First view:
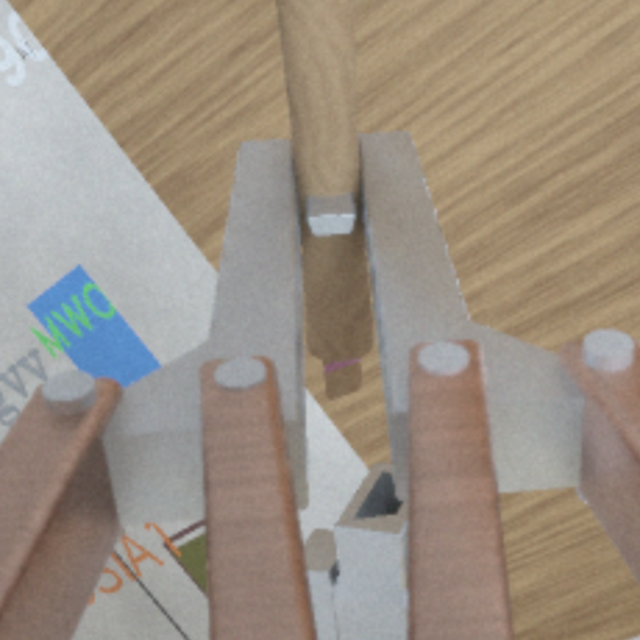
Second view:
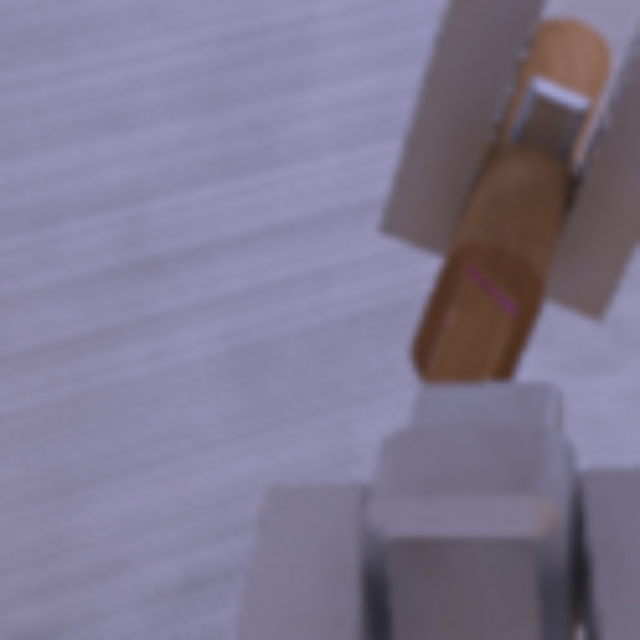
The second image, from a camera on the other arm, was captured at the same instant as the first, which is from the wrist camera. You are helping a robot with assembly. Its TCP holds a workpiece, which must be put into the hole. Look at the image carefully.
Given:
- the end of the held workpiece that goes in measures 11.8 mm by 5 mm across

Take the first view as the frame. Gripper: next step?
Tilt the workpiece's back end 8 degrees away from the camera, pivoting on its tip. Twist it 23 degrees clockwise, as seen from its back end. Move the workpiece 4.3 mm right and 0.7 mm toward the camera. Then guide it straight in.
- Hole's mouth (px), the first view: (386, 496)
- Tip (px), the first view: (343, 378)
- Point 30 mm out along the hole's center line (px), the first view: (367, 311)
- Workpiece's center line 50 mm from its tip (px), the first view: (317, 37)
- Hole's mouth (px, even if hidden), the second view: (495, 492)
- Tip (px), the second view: (460, 374)
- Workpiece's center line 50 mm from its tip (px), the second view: (544, 121)
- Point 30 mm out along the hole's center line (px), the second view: (522, 337)
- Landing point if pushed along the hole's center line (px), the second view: (436, 479)
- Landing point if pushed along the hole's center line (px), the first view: (356, 497)
